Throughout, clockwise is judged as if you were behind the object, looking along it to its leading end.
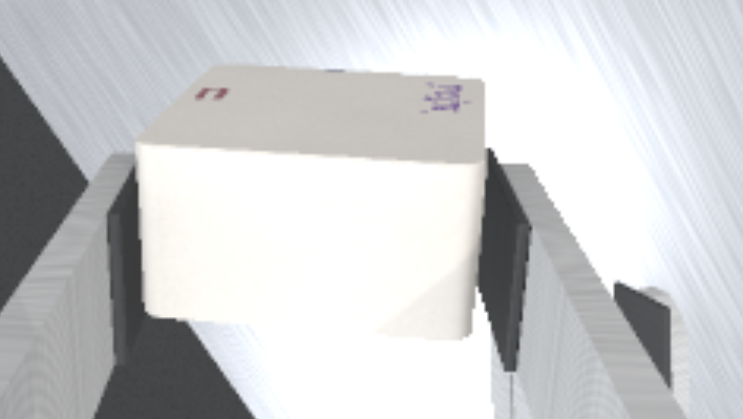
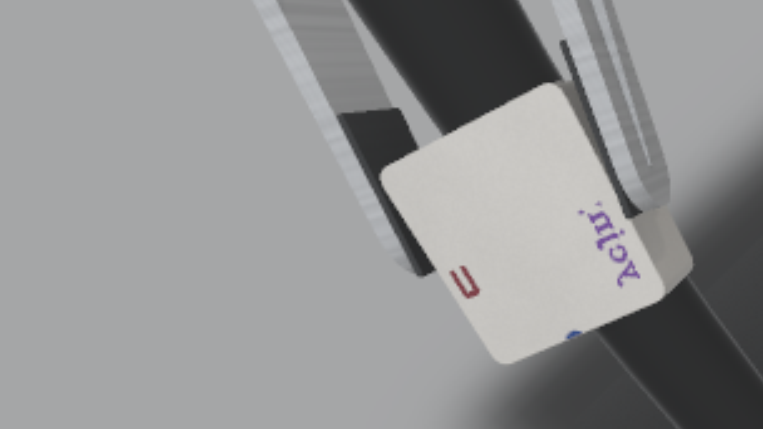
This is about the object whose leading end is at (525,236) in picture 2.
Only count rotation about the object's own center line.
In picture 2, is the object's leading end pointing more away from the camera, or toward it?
toward
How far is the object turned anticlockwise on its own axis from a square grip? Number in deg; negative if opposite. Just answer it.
-8
